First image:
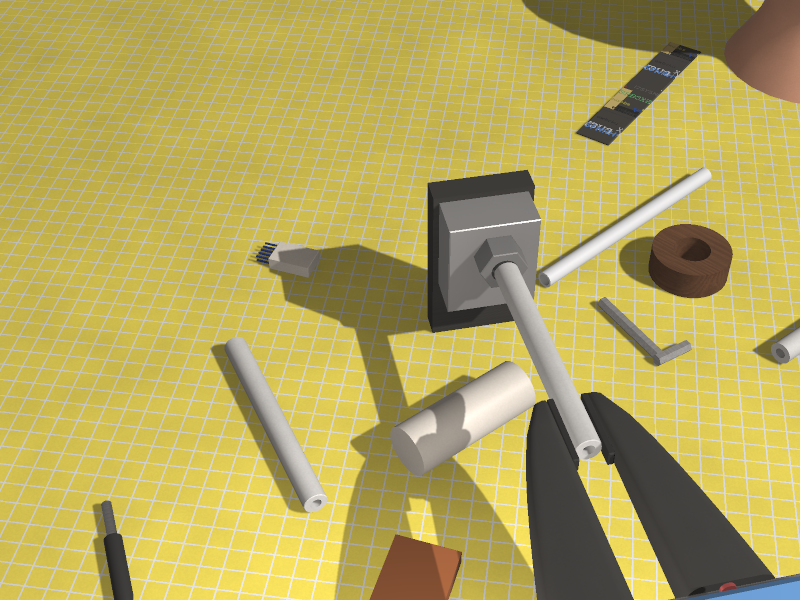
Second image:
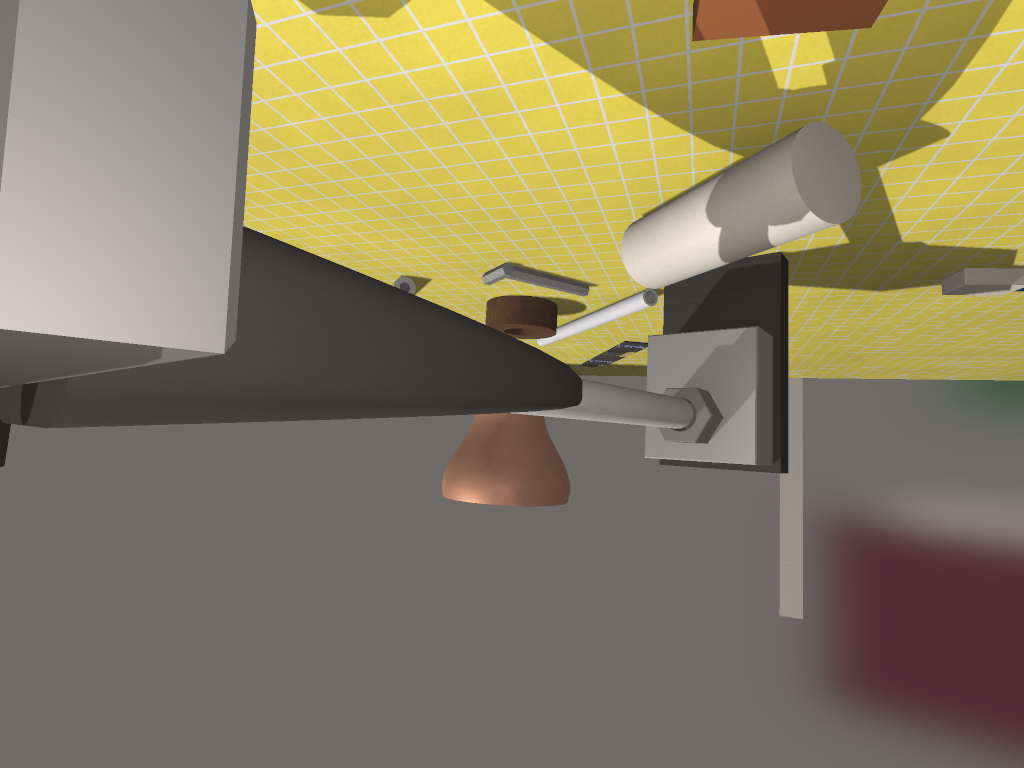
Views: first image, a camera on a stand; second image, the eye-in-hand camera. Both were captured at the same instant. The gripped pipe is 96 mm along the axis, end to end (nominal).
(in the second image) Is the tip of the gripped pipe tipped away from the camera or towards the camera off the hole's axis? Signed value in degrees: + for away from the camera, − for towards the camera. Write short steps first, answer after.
If it were straight, the gripped pipe would be seen about 23° from end-on
It's seen about 25° from end-on
Its rear end leans 25 - 23 = 2° away from the camera, so its tip points towards the camera
Answer: -2

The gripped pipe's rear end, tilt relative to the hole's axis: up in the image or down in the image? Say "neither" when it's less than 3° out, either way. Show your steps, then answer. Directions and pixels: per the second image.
Tip at (677, 413)
50 mm back along its center line: (593, 401)
If it were straight, that would be at (599, 397)
The difference has a component of 4.6 px down in the image
At about 3.93 px/mm, that's 4.6 / 3.93 = 1.2 mm
Its rear end leans asin(1.2 / 50) = 1° that way, so its tip points up in the image
Answer: neither

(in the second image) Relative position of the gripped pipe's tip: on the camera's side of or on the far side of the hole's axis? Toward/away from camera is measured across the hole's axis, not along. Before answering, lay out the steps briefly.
The second image: tip at (677, 413), hole at (680, 414)
The first image: tip at (506, 272), hole at (504, 270)
Let g be the gap along the axis, d the offset away from the second image's camera, and s the offset downward in the second image
s ≈ -0.3 mm
In the second image it looks 0.8 mm out along the axis: 0.38 g + 0.92 d = 0.8
In the first image it looks 0.7 mm out along the axis: 0.7 g + 0.34 d - 0.63 s = 0.7
Solving: g = 0.4 mm, d = 0.7 mm
Answer: Far side
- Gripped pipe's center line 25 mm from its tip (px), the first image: (525, 313)
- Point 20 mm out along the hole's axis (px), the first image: (517, 304)
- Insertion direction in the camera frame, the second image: [0.63, 0.12, 0.77]
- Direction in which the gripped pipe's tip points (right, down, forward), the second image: [0.66, 0.10, 0.74]
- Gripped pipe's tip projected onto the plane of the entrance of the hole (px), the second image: (678, 413)
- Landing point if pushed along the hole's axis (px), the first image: (506, 271)

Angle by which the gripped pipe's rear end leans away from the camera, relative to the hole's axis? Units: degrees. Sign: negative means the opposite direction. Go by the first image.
0
